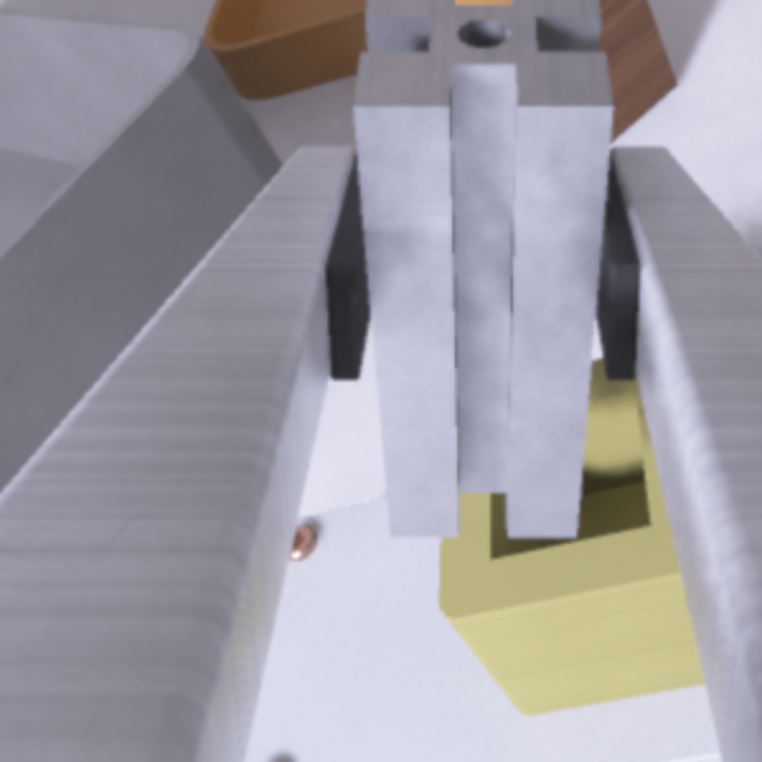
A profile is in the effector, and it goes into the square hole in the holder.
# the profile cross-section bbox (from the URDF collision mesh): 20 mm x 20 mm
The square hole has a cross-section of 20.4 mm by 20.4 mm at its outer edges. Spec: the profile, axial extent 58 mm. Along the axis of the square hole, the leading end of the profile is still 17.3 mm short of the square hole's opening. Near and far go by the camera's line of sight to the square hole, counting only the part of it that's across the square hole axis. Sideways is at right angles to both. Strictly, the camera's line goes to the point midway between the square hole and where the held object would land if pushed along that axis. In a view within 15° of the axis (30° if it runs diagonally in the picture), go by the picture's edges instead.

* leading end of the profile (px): (483, 459)
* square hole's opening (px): (565, 472)
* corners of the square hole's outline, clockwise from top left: (489, 424), (634, 389), (651, 525), (490, 560)
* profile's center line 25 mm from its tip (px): (483, 307)
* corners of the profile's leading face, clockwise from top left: (399, 390), (566, 390), (576, 536), (390, 536)
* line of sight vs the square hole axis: 39°
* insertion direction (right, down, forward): [0.36, 0.71, 0.60]
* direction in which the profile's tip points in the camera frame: [0.00, 0.77, 0.64]
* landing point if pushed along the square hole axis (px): (534, 539)
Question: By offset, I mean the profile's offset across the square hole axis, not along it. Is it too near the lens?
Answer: Yes
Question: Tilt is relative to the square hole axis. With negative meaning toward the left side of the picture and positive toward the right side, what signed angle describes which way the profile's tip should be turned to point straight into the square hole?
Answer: +19°
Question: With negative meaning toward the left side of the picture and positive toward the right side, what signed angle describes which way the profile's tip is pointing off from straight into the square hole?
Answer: -19°
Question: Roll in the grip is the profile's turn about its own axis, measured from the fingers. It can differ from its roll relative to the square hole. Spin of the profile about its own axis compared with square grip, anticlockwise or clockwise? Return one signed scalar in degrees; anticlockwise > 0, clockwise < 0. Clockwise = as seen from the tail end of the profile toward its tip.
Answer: 0
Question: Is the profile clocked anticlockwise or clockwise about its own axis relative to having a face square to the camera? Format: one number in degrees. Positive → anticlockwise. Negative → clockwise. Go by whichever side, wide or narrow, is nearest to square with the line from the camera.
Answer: 0
